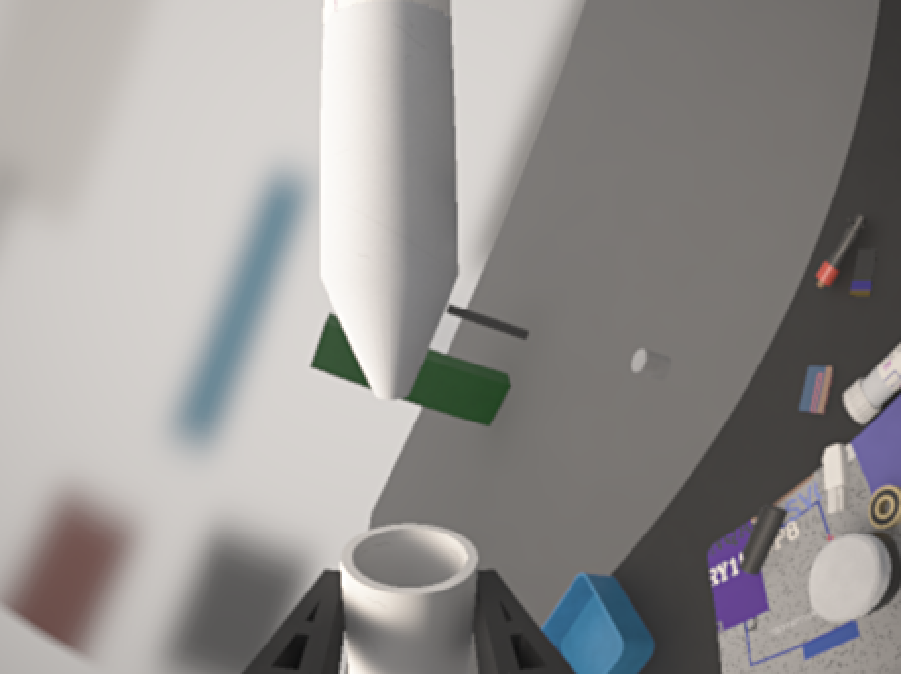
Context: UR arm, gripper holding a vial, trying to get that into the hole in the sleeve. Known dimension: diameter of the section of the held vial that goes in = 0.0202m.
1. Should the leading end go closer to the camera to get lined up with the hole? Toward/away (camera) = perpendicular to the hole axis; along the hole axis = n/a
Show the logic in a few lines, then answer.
Leading end at [392, 394], hole at [409, 555]
Gap along the axis ≈ 33.9 mm
Pushed straight in, it lands at [393, 576]
Its miss has a component of 20.9 px closer to the camera
Scale that way ≈ 3.01 px/mm
Offset = 20.9 / 3.01 = 6.9 mm
=> no
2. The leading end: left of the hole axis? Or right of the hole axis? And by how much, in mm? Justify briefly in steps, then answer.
Leading end at [392, 394], hole at [409, 555]
Gap along the axis ≈ 33.9 mm
Pushed straight in, it lands at [393, 576]
Its miss has a component of 15.6 px left
Scale that way ≈ 5.73 px/mm
Offset = 15.6 / 5.73 = 2.7 mm
=> 2.7 mm left
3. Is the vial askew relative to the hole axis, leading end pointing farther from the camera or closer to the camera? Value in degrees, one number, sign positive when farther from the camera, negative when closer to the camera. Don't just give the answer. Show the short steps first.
If it were straight, the vial would be seen about 75° from end-on
It's seen about 73° from end-on
Its back end leans 75 - 73 = 2° closer to the camera, so its leading end points farther from the camera
=> +2
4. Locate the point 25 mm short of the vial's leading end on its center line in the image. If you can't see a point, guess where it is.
[389, 229]
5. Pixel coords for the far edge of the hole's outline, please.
[408, 528]
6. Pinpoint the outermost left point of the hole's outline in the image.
[352, 554]
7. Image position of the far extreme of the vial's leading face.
[392, 389]
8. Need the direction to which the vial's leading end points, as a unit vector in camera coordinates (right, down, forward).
[0.01, 1.00, -0.04]
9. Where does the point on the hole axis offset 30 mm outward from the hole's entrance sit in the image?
[409, 405]
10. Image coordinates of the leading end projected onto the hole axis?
[409, 383]
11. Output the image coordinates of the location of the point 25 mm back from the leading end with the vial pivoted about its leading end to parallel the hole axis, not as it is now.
[391, 229]
